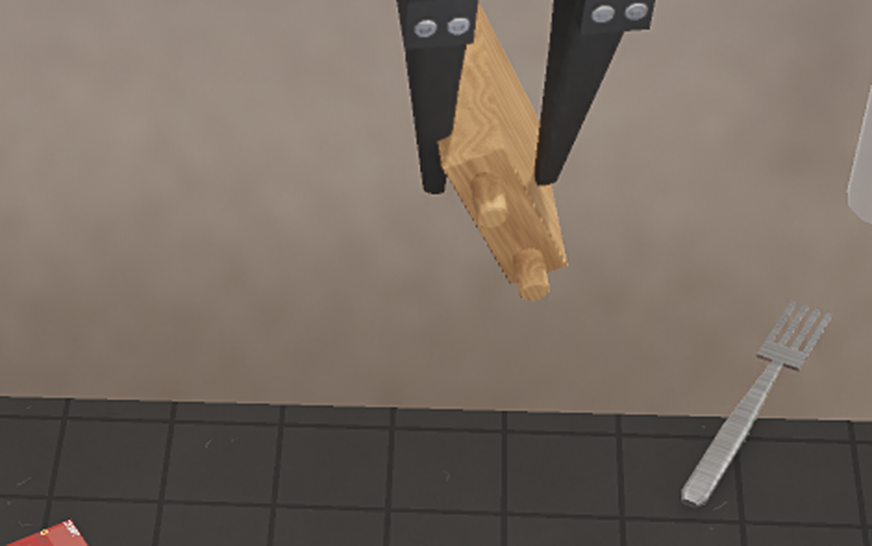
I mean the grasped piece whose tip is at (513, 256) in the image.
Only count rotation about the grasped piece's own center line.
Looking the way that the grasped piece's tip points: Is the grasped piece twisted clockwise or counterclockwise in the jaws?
Clockwise
